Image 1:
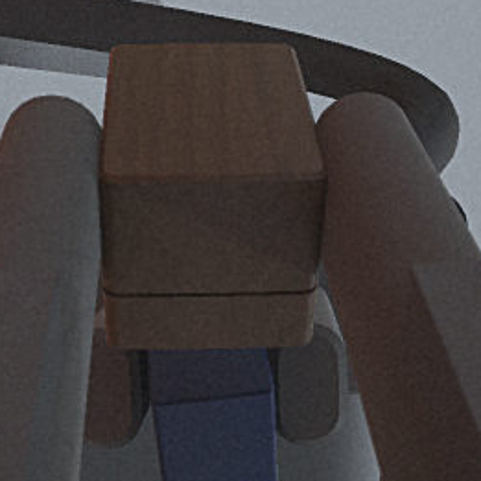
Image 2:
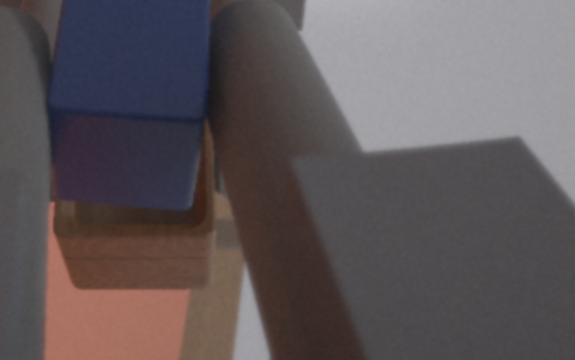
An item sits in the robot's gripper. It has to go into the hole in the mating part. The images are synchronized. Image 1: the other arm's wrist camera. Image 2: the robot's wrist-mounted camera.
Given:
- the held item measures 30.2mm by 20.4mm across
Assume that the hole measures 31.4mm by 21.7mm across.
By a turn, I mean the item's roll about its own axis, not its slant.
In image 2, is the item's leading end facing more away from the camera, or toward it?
away

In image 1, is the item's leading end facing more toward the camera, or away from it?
toward

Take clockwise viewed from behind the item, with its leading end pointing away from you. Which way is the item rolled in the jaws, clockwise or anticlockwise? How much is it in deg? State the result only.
8° clockwise
